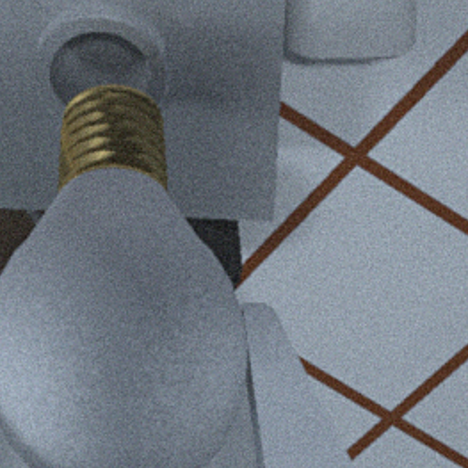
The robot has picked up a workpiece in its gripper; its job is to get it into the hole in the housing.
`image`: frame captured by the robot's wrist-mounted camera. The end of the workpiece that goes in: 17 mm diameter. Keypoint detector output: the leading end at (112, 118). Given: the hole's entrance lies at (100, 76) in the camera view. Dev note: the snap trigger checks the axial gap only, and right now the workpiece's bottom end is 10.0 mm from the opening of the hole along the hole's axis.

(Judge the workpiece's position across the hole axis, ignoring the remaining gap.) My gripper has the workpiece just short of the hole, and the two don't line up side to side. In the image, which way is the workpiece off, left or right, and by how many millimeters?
Right, 2.9 mm
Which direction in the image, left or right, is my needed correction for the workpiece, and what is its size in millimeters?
Left, 2.9 mm
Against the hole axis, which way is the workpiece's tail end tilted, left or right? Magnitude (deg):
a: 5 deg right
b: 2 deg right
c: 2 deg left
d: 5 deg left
a
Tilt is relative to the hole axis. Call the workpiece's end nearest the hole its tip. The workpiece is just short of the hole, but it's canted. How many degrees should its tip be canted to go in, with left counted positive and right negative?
-5°
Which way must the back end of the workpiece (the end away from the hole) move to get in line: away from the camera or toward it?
Toward it
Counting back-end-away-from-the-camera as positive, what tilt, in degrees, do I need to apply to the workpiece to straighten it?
-11 degrees
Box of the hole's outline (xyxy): [49, 31, 150, 119]
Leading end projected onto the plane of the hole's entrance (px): (115, 84)
